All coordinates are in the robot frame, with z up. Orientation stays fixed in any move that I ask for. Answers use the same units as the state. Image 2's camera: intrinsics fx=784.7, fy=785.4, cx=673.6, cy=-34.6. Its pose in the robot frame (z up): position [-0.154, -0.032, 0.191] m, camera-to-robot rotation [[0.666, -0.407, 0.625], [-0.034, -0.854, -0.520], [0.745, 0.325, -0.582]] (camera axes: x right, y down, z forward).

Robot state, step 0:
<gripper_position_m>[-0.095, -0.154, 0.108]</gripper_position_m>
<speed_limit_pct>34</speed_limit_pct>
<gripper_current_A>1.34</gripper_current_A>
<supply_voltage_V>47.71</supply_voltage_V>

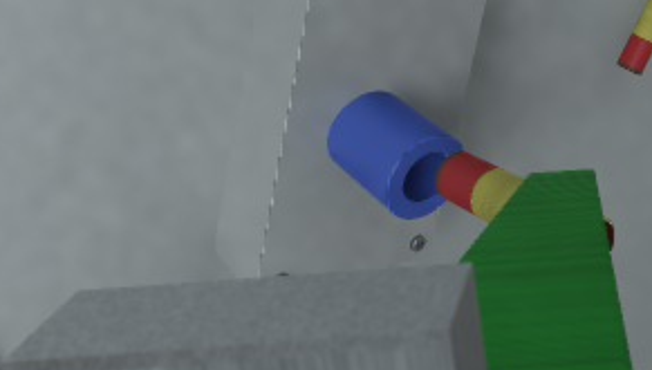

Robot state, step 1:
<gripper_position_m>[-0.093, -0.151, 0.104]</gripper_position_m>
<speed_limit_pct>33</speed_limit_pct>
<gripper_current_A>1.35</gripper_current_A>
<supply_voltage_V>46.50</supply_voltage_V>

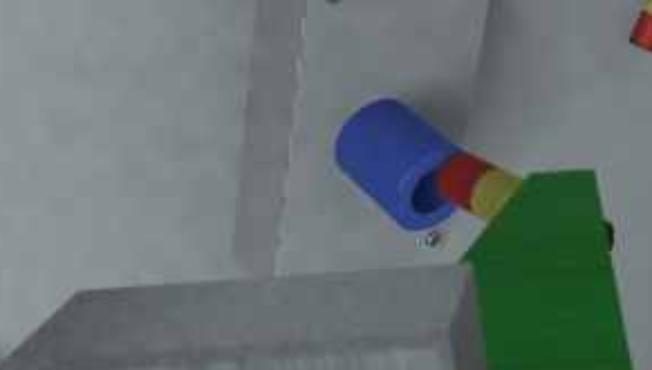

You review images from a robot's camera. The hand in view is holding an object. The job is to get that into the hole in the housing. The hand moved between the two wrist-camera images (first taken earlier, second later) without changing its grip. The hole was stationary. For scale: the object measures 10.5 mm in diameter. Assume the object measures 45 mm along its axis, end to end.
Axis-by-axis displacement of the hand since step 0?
[0.002, 0.003, -0.004]
